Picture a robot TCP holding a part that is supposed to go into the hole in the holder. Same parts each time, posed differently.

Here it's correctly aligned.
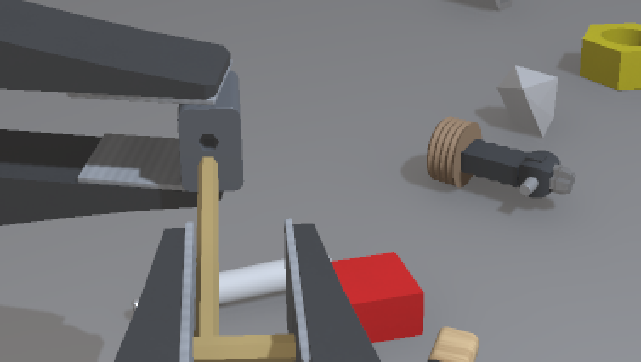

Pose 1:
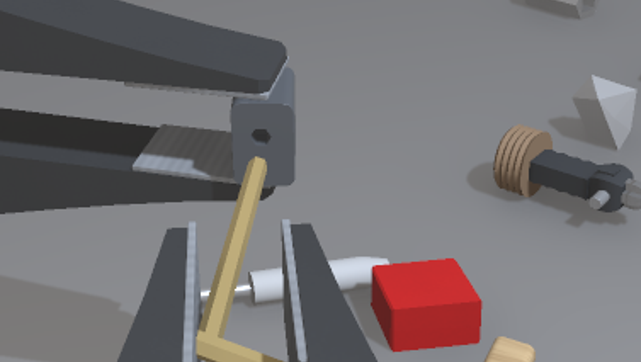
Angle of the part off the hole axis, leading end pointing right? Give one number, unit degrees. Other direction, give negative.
6

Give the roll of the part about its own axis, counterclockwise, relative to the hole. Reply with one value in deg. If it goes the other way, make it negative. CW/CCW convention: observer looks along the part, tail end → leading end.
-18

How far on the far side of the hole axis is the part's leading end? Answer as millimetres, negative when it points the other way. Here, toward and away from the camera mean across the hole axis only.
-0.1

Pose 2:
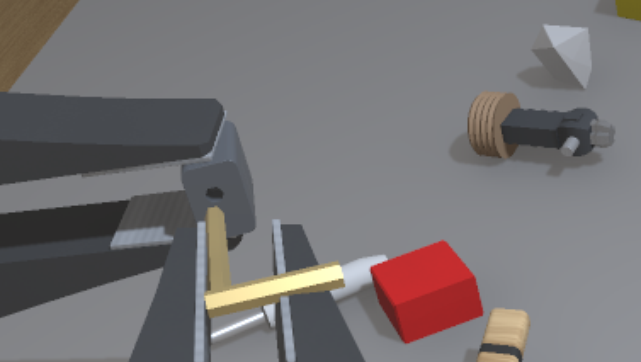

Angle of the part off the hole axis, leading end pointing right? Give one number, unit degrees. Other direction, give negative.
-1

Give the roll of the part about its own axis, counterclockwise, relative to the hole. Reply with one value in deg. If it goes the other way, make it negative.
-3

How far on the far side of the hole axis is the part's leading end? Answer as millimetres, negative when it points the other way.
-7.2

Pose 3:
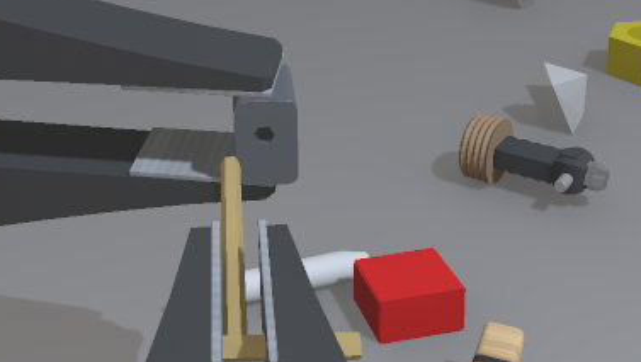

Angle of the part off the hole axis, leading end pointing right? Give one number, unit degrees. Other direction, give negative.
0

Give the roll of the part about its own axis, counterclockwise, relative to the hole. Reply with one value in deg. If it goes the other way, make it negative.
0

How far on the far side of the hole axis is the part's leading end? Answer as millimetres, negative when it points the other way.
0.8

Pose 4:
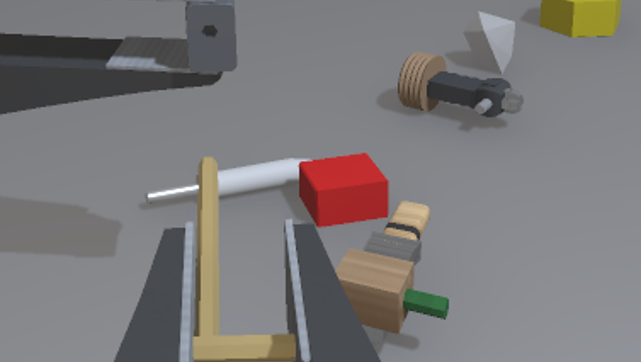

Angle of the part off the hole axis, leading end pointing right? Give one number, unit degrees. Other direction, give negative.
0

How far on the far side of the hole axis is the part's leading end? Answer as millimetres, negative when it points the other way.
-0.1

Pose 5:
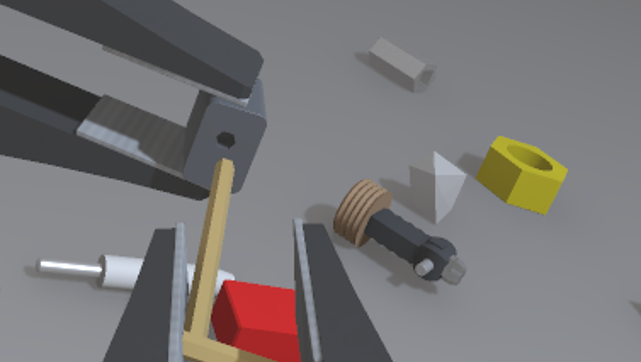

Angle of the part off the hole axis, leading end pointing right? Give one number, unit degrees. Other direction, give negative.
6

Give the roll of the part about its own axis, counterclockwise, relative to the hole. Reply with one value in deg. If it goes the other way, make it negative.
2

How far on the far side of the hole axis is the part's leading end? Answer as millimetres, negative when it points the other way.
1.0

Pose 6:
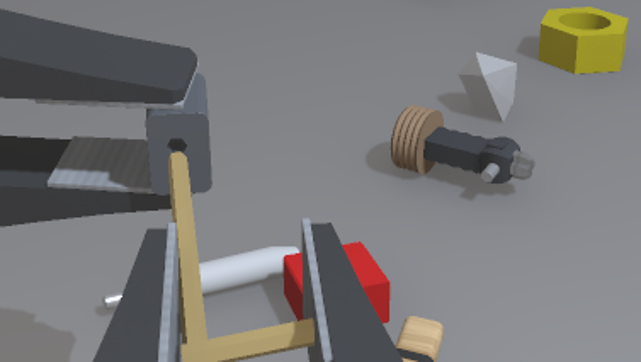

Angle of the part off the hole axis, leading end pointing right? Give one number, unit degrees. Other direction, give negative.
-3

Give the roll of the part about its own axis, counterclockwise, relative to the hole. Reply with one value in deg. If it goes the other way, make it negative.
8

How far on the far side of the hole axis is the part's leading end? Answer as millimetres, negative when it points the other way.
-2.7

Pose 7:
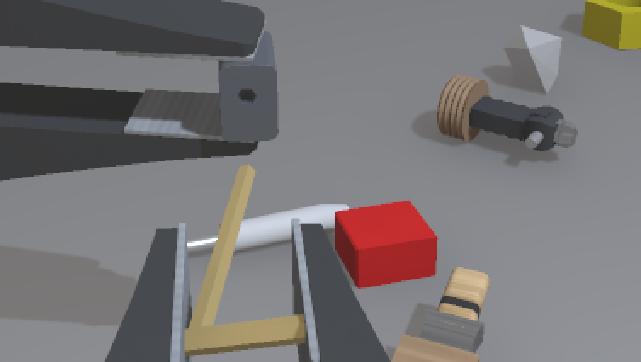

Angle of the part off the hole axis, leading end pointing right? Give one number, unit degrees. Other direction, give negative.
10

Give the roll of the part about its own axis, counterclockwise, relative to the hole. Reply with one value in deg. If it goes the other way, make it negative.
14

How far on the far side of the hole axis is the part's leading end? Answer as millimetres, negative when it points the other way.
1.1
